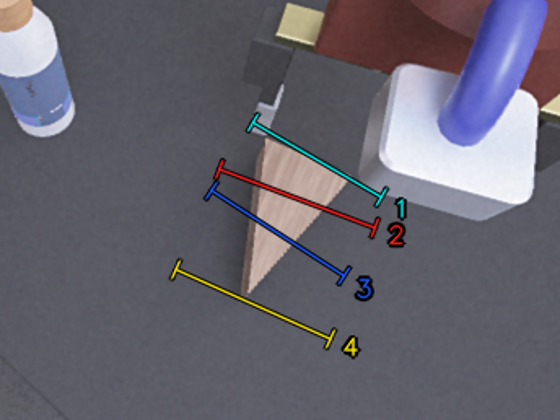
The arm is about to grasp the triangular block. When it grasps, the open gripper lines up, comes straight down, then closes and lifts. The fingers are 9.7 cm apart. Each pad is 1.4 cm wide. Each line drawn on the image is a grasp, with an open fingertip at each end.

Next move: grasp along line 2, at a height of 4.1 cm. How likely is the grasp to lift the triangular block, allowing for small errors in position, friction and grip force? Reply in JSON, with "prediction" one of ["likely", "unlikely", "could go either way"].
{"prediction": "unlikely"}
